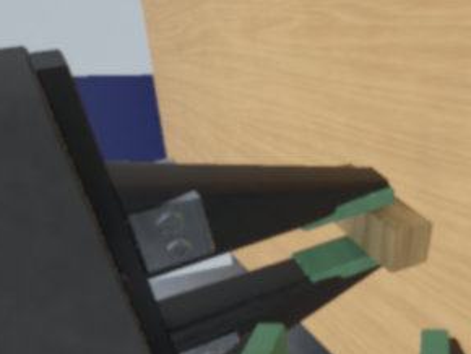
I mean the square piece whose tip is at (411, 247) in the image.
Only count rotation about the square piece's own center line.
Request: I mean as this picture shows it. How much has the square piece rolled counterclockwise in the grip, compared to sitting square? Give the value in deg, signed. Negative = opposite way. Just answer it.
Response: -8.0
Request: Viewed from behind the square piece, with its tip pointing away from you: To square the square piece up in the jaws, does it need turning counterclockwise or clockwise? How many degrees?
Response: 8.0° clockwise
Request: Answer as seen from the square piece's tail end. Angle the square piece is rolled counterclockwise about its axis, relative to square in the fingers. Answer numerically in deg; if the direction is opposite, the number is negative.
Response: 8.0
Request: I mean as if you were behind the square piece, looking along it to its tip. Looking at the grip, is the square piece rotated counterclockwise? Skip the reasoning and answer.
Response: yes
